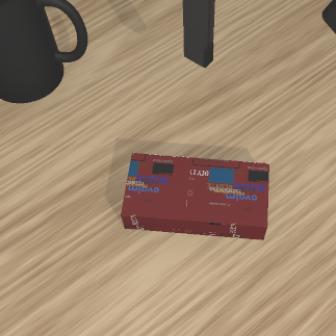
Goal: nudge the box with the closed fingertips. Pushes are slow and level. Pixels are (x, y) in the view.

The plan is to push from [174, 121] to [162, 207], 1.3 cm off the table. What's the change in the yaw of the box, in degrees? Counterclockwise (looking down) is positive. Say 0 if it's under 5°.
38
